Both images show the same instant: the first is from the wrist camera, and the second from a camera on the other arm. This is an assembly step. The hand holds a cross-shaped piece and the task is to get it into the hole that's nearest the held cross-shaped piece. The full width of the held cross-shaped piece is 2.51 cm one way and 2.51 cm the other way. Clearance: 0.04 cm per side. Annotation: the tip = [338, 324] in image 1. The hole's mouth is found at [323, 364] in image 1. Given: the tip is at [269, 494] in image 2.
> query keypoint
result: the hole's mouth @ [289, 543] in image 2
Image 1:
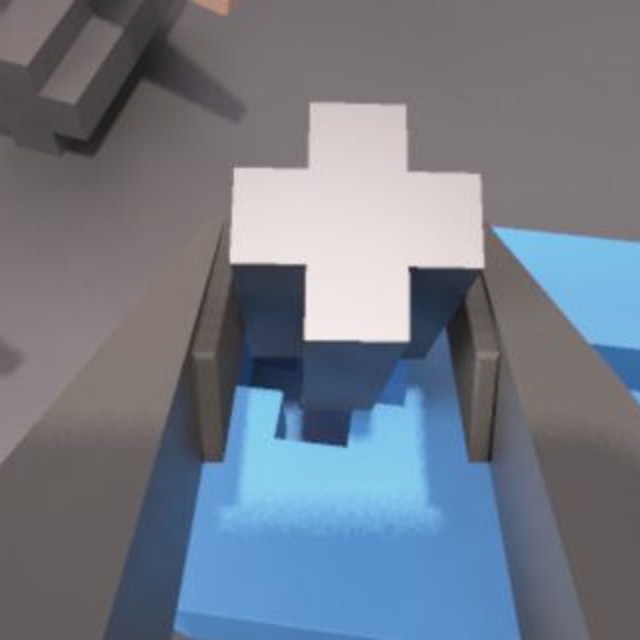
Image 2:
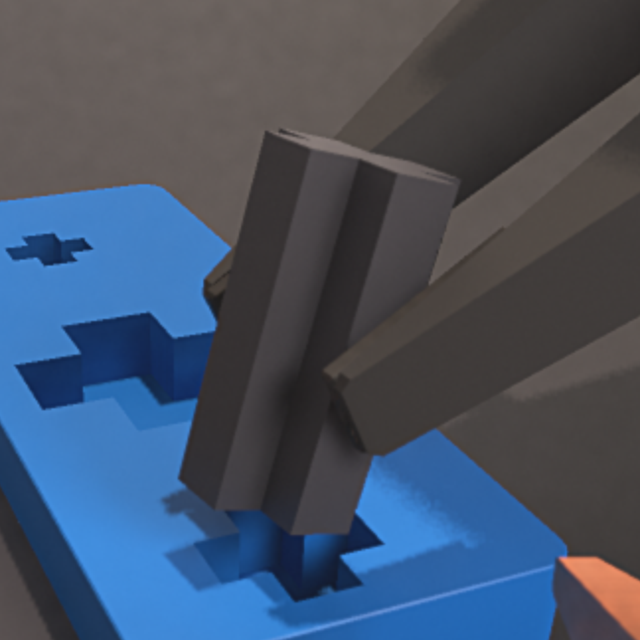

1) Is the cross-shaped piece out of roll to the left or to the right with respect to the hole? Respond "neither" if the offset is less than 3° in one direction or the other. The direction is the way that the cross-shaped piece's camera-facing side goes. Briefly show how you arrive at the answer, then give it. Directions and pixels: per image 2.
Across its tip, its midline runs from [195, 494] to [336, 494]
Matched to the hole, that would run from [190, 489] to [342, 499]
So it's rolled about 8° to the right
Answer: right

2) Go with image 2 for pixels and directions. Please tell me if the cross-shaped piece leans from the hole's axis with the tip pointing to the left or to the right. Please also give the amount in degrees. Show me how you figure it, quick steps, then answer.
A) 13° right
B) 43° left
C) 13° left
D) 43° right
Tip at [269, 494]
30 mm back along its center line: [327, 289]
If it were straight, that would be at [277, 296]
The difference has a component of 49.8 px to the right
At about 7.66 px/mm, that's 49.8 / 7.66 = 6.5 mm
Its top leans asin(6.5 / 30) = 13° that way, so its tip points to the left
Answer: C

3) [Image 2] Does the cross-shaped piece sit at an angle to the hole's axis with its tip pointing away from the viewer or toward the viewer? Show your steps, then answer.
If it were straight, the cross-shaped piece would be seen about 58° from end-on
It's seen about 70° from end-on
Its top leans 70 - 58 = 12° away from the viewer, so its tip points toward the viewer
Answer: toward

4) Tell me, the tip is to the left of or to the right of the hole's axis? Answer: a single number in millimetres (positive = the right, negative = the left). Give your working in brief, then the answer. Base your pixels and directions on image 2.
Tip at [269, 494], hole at [289, 543]
Gap along the axis ≈ 8.0 mm
Pushed straight in, it lands at [267, 540]
Its miss has a component of 22.4 px to the left
Scale that way ≈ 6.86 px/mm
Offset = 22.4 / 6.86 = 3.3 mm
Answer: -3.3
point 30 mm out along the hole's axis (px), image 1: [319, 252]
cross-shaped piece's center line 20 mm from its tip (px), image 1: [344, 288]
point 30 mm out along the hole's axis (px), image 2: [299, 356]
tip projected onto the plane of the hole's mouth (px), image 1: [338, 350]
